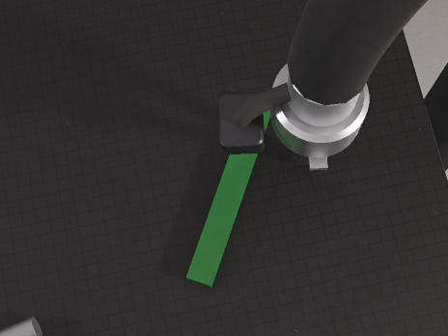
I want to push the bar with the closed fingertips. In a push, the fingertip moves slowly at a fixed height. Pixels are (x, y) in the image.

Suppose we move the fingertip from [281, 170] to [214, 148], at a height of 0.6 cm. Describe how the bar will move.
It slides, and turns counterclockwise by about 25° (seen from above).
